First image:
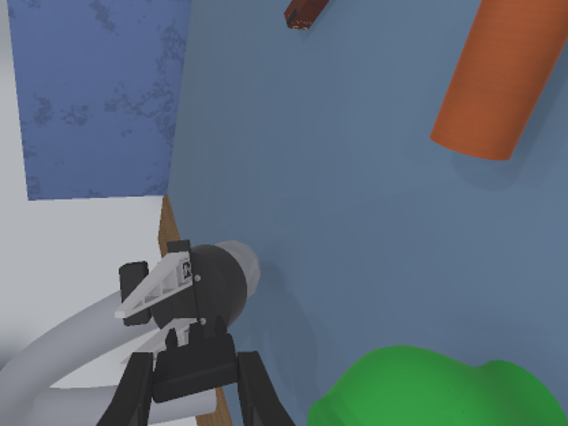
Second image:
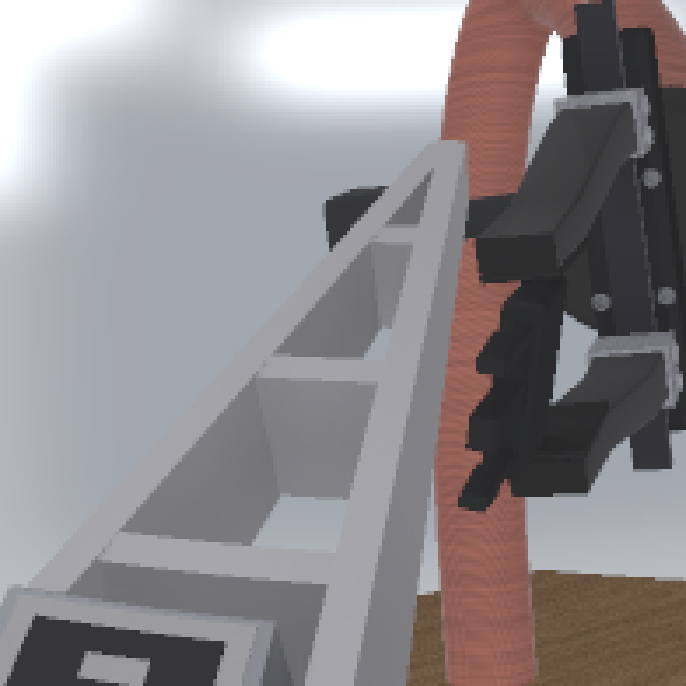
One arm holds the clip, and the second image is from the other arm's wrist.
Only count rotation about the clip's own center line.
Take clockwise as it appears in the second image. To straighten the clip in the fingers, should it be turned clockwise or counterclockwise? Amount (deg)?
counterclockwise, 15 deg

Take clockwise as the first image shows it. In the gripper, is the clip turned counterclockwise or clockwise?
counterclockwise

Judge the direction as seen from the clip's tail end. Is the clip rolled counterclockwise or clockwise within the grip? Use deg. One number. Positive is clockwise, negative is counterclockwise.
-15

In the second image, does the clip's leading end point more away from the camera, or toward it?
toward

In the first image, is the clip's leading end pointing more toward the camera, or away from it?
away
